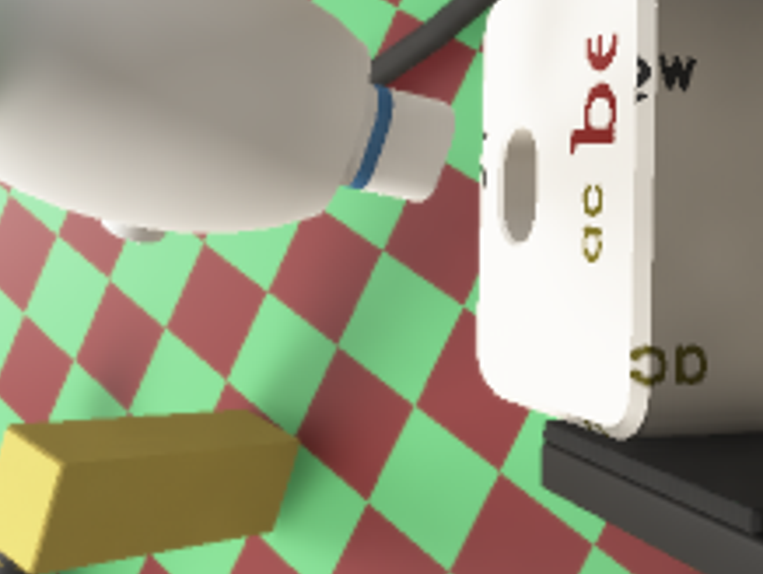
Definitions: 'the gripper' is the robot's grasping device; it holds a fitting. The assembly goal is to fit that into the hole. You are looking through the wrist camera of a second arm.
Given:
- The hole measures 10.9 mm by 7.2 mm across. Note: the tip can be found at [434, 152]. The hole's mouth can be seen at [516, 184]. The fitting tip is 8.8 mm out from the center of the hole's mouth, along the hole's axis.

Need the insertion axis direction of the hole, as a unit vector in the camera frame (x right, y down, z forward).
[0.94, 0.03, 0.35]
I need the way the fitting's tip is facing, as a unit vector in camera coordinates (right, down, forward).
[0.92, 0.20, 0.34]
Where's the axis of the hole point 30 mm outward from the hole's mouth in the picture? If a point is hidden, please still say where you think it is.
[204, 175]
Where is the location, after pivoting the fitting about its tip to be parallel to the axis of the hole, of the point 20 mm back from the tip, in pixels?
[221, 145]
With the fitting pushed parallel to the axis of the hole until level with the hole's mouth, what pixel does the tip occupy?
[521, 156]
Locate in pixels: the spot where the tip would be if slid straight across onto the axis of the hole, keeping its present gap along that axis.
[430, 181]
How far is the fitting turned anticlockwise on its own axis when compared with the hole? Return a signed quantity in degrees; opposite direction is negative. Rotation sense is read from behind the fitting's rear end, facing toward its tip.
-24.2
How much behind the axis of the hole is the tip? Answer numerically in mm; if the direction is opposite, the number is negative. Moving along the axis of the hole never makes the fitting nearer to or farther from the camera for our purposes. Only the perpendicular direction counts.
-0.8
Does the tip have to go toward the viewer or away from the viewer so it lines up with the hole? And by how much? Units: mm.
Away, 0.8 mm
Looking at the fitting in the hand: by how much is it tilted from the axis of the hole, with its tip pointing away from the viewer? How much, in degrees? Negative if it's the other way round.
-0.1
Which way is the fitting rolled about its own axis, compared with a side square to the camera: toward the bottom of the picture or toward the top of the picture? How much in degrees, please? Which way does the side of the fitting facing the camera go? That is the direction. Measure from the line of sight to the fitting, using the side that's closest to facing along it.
Down, 18.2°
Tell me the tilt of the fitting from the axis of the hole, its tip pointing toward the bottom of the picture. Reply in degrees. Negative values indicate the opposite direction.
9.8
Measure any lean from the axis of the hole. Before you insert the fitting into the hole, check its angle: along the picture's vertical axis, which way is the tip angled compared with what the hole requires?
Down
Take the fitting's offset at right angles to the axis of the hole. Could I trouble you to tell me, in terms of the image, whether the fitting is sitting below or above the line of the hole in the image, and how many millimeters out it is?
Above, 2.7 mm
